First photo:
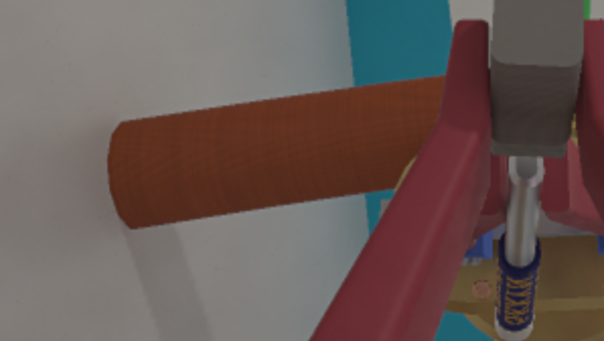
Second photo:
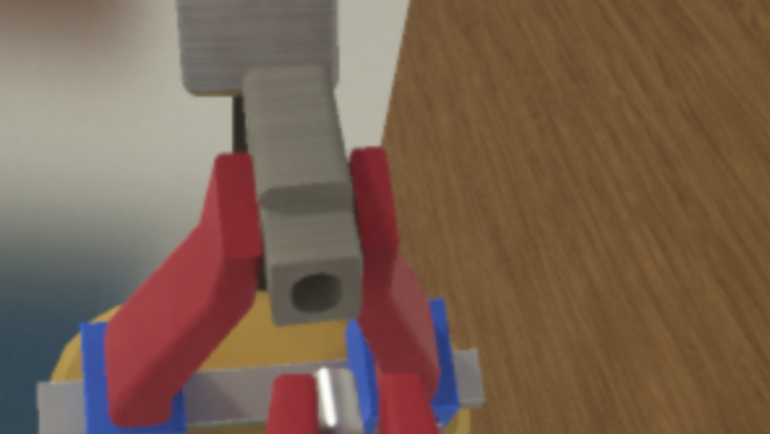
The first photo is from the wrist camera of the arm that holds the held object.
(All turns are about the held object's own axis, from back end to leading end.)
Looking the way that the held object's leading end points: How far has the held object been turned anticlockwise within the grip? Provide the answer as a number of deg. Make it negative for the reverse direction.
-4

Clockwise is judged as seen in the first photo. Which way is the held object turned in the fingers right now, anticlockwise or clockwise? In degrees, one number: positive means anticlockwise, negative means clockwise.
-4
